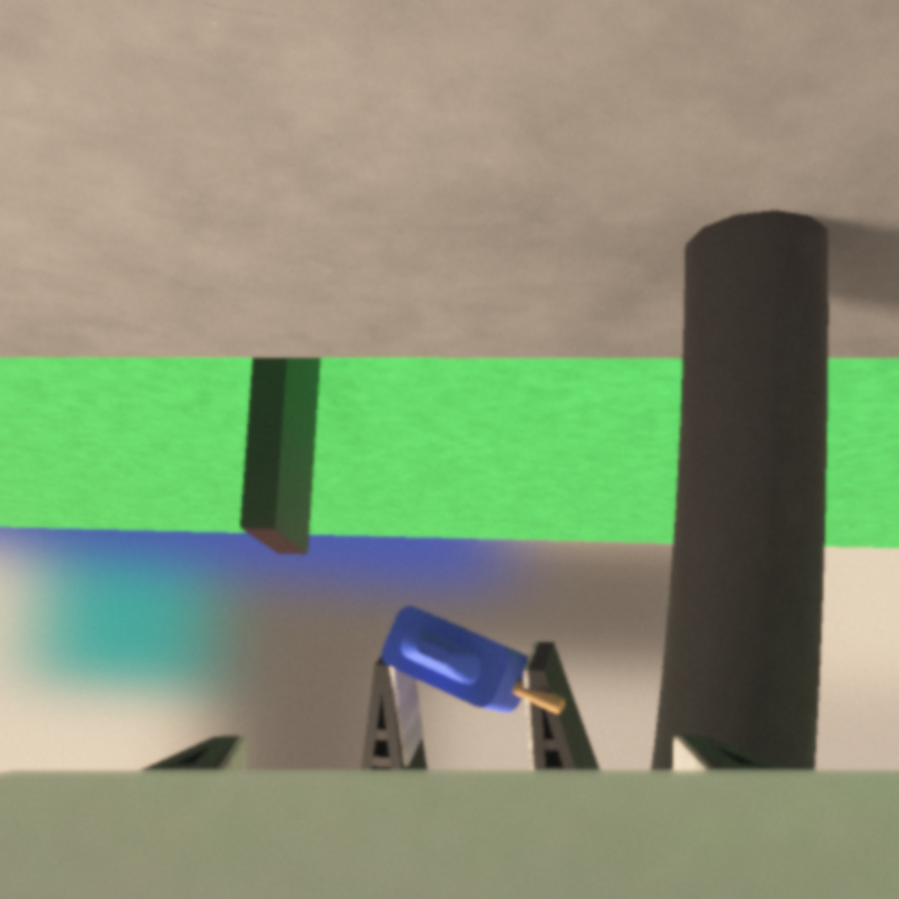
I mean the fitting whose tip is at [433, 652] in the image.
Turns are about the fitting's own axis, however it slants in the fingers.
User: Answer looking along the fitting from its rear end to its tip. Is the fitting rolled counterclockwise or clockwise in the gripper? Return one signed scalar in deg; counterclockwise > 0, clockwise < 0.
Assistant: 22
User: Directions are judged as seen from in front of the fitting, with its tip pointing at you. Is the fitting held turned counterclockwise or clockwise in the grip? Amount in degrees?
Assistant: 22 degrees clockwise
